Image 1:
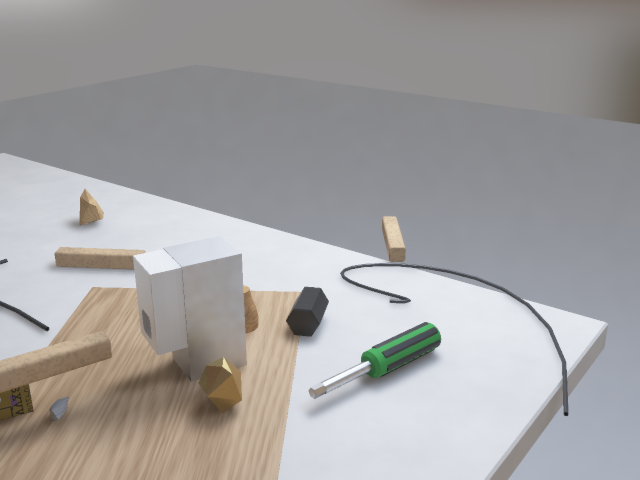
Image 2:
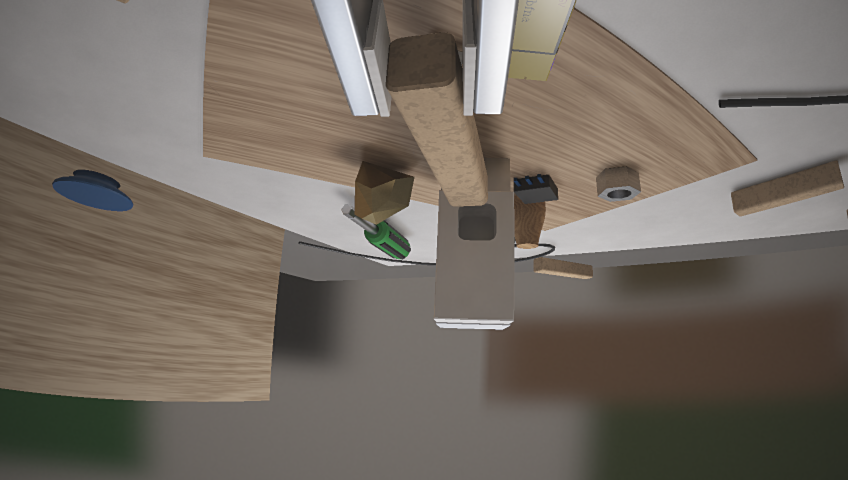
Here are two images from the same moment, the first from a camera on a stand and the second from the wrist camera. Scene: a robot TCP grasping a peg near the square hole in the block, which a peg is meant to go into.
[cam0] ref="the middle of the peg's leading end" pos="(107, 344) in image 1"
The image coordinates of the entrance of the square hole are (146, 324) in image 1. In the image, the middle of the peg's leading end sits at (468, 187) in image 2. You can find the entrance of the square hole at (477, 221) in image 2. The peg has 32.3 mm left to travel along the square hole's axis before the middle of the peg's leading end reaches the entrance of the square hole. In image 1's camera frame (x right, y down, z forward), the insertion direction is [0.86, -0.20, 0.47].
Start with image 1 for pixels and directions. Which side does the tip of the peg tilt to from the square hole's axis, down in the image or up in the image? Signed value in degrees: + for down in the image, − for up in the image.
-2
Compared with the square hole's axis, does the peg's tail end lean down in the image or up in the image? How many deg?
2° down
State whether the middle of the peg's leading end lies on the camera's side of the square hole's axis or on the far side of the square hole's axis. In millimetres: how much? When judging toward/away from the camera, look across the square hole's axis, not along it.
1.5 mm to the camera's side
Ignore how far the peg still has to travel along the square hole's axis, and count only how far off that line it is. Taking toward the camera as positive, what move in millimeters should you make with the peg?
-1.5 mm
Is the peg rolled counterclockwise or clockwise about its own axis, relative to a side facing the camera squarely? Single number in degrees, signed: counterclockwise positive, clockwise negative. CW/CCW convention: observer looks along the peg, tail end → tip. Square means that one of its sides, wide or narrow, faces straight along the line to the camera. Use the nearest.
-29
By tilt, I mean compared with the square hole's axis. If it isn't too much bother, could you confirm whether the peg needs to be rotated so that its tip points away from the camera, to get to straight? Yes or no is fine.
No
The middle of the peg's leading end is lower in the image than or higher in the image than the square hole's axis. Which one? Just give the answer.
Lower
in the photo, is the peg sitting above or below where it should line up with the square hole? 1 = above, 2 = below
2
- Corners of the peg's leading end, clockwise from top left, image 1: (101, 330), (110, 338), (112, 357), (103, 349)
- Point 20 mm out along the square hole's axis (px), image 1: (120, 330)
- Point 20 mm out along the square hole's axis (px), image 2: (478, 208)
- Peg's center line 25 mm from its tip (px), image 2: (460, 165)
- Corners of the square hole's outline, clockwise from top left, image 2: (458, 203), (496, 203), (496, 240), (457, 239)
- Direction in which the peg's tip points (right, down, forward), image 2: [0.22, 0.23, 0.95]
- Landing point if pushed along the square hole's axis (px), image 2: (468, 211)
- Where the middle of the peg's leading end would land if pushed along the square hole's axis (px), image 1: (149, 332)
